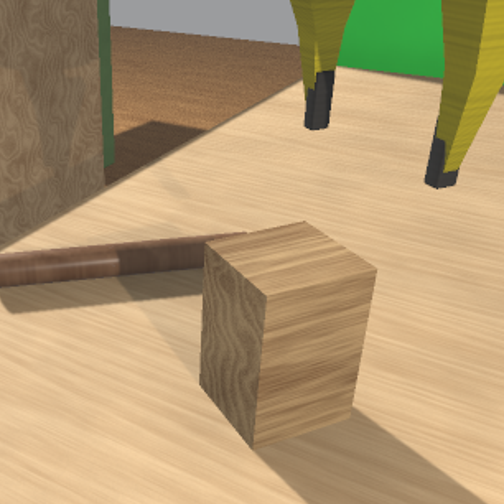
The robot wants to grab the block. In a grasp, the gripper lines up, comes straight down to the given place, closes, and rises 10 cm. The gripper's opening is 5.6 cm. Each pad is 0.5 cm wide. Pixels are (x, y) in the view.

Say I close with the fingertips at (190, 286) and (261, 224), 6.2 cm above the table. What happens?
It slips out as the fingers close.
